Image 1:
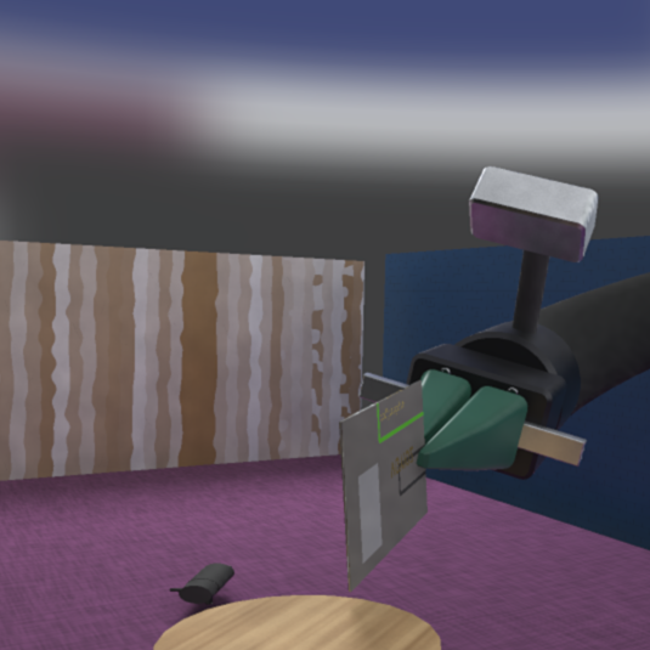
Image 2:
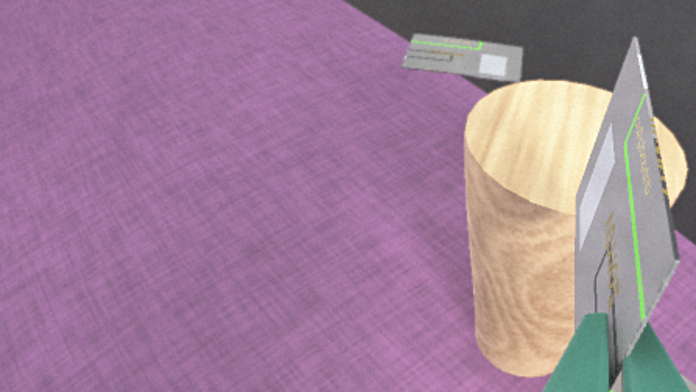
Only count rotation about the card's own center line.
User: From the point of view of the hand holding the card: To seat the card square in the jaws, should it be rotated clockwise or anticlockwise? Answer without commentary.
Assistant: Anticlockwise
